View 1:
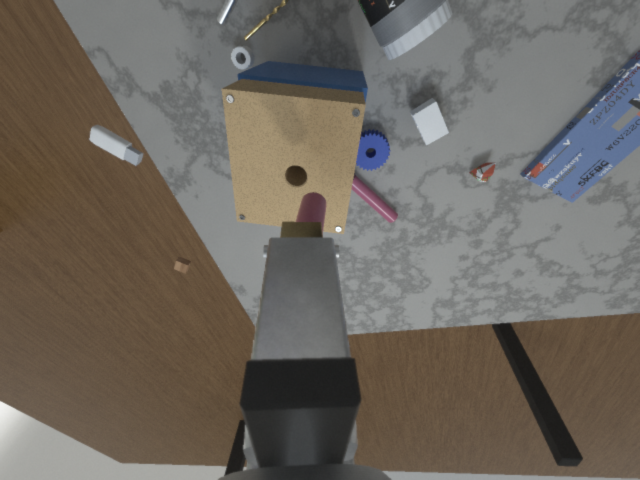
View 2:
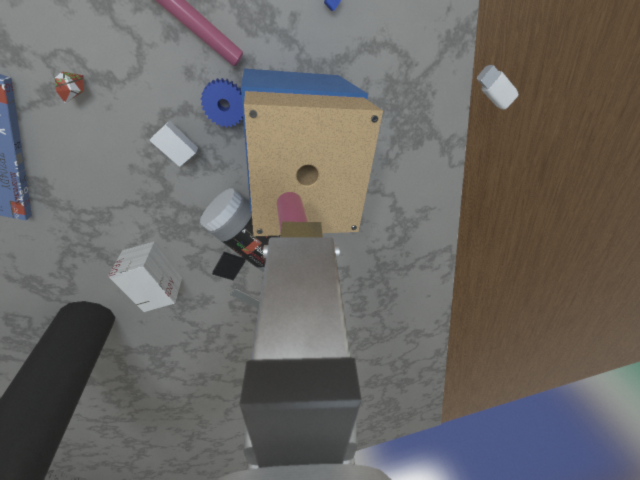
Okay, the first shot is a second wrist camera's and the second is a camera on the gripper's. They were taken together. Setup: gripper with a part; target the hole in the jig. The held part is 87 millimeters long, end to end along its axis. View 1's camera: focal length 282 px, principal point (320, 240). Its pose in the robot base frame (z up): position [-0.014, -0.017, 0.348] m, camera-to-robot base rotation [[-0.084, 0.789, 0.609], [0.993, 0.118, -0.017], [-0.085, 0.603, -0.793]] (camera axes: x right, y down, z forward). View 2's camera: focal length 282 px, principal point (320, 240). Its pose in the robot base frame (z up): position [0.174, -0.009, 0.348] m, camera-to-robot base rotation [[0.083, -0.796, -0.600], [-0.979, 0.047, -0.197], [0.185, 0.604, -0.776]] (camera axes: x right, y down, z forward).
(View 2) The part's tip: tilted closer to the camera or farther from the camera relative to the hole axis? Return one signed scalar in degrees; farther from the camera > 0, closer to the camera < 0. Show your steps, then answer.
Tip at (289, 202)
20 mm back along its center line: (292, 218)
If it were straight, that would be at (292, 218)
The difference has a component of 0.0 px closer to the camera
At about 1.38 px/mm, that's 0.0 / 1.38 = 0.0 mm
Its tail end leans asin(0.0 / 20) = 0° that way
Answer: 0

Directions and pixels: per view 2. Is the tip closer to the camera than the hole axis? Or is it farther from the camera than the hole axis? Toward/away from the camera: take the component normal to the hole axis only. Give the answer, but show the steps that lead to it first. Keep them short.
View 2: tip at (289, 202), hole at (307, 175)
View 1: tip at (314, 202), hole at (295, 176)
Let g be the gap along the axis, d the offset away from view 2's camera, and s the offset to the right in view 2
s ≈ -17.7 mm
In view 2 it looks 11.8 mm out along the axis: 0.44 g + 0.89 d + 0.08 s = 11.8
In view 1 it looks 11.4 mm out along the axis: 0.44 g - 0.75 d + 0.48 s = 11.4
Solving: g = 38.3 mm, d = -4.1 mm
Answer: Closer

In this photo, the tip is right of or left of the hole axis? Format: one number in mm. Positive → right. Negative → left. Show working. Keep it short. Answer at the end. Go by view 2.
Tip at (289, 202), hole at (307, 175)
Gap along the axis ≈ 38.2 mm
Pushed straight in, it lands at (284, 177)
Its miss has a component of 23.0 px left
Scale that way ≈ 1.3 px/mm
Offset = 23.0 / 1.3 = 17.7 mm
Answer: -17.7
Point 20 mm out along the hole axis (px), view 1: (291, 188)
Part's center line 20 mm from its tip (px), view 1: (310, 218)
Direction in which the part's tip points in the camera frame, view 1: [0.09, -0.60, 0.79]
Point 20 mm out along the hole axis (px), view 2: (311, 187)
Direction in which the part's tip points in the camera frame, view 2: [-0.19, -0.60, 0.78]
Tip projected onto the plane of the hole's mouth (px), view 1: (319, 177)
